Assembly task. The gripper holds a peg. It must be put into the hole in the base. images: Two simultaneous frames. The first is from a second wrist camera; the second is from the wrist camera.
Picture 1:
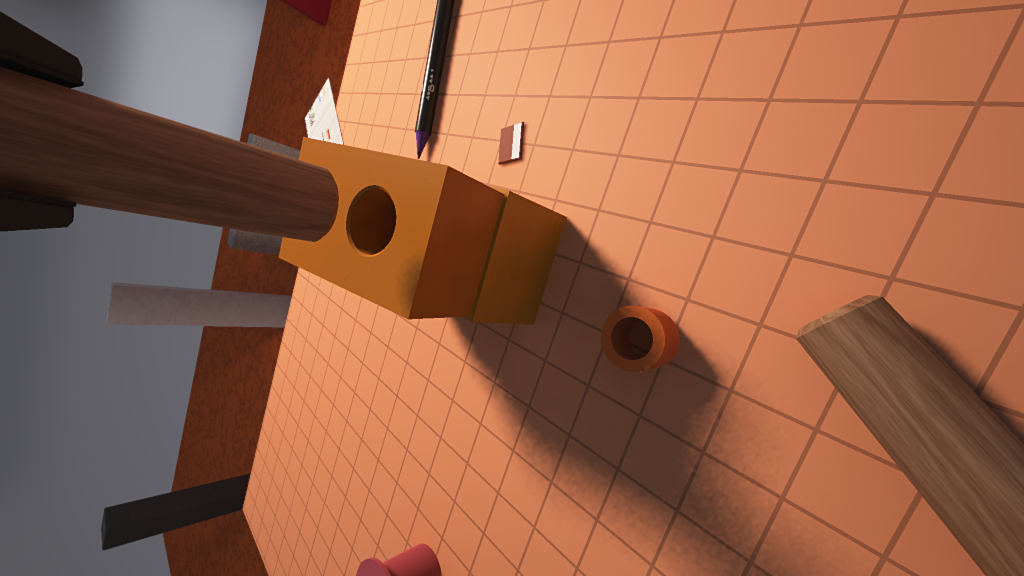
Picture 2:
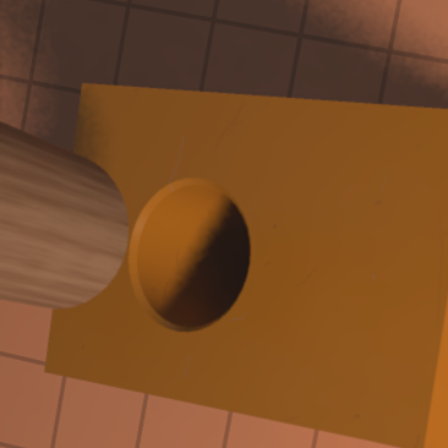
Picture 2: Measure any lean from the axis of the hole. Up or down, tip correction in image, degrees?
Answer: Up 2°

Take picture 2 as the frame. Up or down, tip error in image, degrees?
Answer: Down 2°

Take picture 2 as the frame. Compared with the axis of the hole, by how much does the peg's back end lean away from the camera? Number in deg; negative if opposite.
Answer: -10

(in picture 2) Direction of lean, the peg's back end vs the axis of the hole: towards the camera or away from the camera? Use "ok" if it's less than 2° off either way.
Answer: towards

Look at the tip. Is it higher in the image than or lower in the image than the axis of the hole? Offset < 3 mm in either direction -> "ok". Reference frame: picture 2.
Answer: ok

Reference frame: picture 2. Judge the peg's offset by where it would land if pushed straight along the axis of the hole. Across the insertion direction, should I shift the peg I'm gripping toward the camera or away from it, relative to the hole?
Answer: I should shift it toward the camera.
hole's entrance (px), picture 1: [370, 221]
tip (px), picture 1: [324, 206]
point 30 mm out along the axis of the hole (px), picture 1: [286, 201]
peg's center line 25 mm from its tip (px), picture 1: [225, 183]
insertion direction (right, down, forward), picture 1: [0.49, 0.02, 0.87]
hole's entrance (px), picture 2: [188, 255]
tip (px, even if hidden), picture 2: [67, 233]
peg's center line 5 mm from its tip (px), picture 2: [40, 225]
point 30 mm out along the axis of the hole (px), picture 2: [13, 209]
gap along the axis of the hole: 19.9 mm
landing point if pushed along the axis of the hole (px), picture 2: [175, 260]
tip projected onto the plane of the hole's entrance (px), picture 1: [375, 219]

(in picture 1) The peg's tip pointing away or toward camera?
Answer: toward

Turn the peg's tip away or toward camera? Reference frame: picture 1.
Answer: away

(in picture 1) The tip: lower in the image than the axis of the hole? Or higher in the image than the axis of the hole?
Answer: higher
